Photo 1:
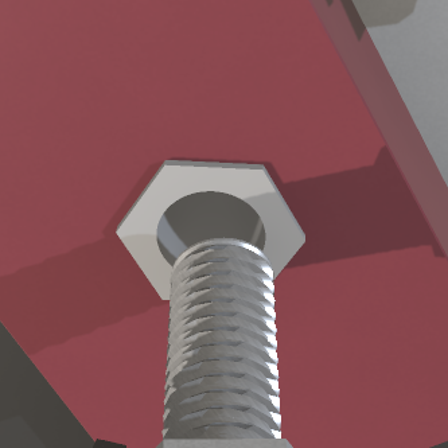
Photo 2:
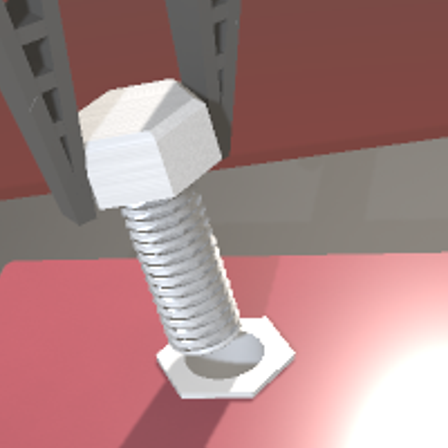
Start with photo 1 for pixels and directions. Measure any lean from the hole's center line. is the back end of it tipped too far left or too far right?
right
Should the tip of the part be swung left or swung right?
It should be swung right.
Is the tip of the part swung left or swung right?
It's swung left.
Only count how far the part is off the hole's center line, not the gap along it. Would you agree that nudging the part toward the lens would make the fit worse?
No
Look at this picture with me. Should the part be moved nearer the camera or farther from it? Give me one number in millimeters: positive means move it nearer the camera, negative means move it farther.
+2.3 mm
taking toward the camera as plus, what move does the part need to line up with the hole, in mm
+2.3 mm
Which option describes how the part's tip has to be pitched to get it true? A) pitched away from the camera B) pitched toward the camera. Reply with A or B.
A
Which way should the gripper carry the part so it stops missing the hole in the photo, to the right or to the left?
It should carry it to the left.
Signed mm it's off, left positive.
-2.2 mm
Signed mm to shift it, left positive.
2.2 mm
